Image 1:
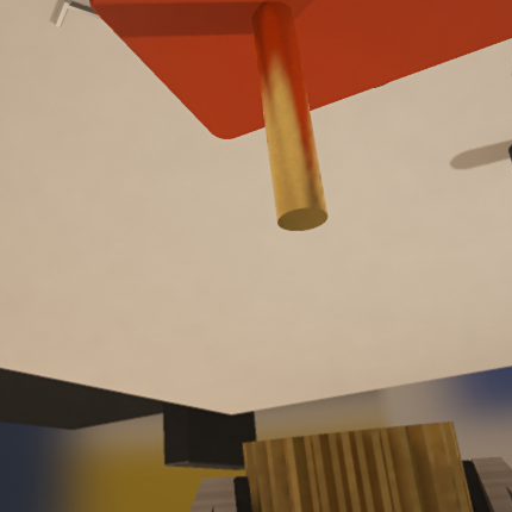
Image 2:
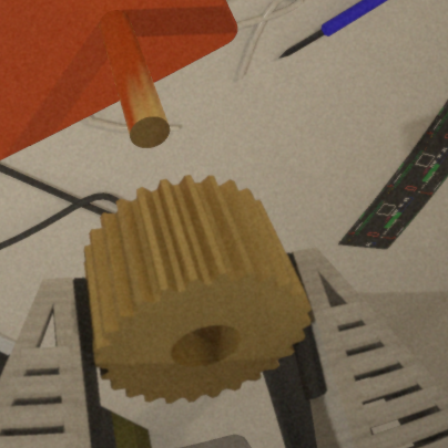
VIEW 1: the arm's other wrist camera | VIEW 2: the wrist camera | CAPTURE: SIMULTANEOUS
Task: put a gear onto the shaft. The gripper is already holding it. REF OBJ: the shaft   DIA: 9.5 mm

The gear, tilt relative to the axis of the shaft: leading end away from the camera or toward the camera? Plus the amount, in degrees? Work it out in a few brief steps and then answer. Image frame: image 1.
If it were straight, the gear would be seen about 83° from end-on
It's seen about 89° from end-on
Its tail end leans 89 - 83 = 6° away from the camera, so its leading end points toward the camera
So: toward, 6 degrees
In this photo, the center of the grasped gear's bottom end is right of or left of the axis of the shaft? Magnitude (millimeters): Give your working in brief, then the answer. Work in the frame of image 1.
Leading end at [344, 432], shaft at [302, 219]
Gap along the axis ≈ 38.0 mm
Pushed straight on, it lands at [312, 228]
Its miss has a component of 8.8 px right
Scale that way ≈ 5.28 px/mm
Offset = 8.8 / 5.28 = 1.7 mm
So: right, 1.7 mm
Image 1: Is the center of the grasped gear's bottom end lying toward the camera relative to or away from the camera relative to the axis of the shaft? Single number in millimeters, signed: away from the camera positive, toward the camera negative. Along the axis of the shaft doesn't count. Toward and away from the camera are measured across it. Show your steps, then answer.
Image 1: leading end at [344, 432], shaft at [302, 219]
Image 2: leading end at [178, 248], shaft at [149, 132]
Let g be the gap along the axis, d the offset away from image 1's camera, and s the offset to the right in image 1
s ≈ 1.7 mm
In image 1 it looks 35.9 mm out along the axis: 0.9 g + 0.44 d = 35.9
In image 2 it looks 21.8 mm out along the axis: 0.66 g - 0.75 d - 0.06 s = 21.8
Solving: g = 37.9 mm, d = 4.1 mm
So: 4.1
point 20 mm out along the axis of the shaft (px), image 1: [317, 322]
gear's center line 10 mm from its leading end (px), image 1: [355, 499]
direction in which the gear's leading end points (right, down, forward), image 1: [-0.09, -0.93, 0.36]
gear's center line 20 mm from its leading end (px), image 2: [202, 335]
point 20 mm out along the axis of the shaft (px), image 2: [168, 193]
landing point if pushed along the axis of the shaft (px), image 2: [139, 120]
